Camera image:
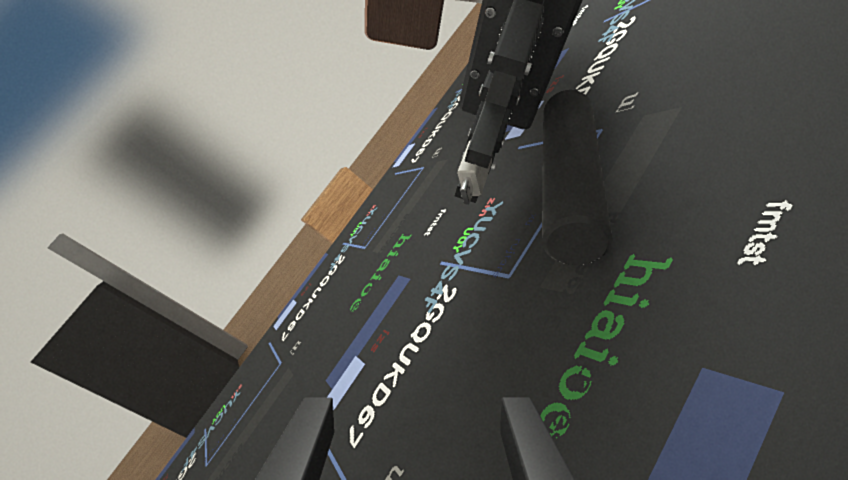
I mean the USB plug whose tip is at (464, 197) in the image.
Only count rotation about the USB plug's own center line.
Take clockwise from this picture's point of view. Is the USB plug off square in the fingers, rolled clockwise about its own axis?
no

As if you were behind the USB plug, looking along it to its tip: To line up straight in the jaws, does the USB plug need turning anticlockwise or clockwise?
anticlockwise
